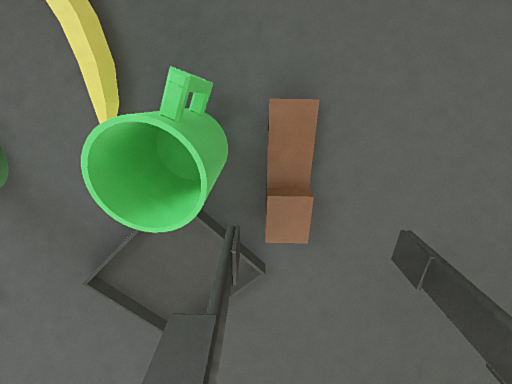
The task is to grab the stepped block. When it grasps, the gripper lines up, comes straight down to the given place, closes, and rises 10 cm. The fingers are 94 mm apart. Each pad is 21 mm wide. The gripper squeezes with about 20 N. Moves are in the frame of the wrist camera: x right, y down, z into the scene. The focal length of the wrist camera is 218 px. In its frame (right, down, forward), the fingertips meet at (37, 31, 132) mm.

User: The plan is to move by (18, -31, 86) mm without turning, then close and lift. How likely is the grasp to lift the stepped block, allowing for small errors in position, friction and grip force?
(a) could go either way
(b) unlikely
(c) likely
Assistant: c

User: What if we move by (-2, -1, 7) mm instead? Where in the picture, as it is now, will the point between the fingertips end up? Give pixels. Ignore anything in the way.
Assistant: (311, 238)

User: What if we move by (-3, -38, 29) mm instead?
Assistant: (302, 182)

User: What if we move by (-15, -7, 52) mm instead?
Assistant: (283, 219)

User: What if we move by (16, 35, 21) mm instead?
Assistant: (331, 285)
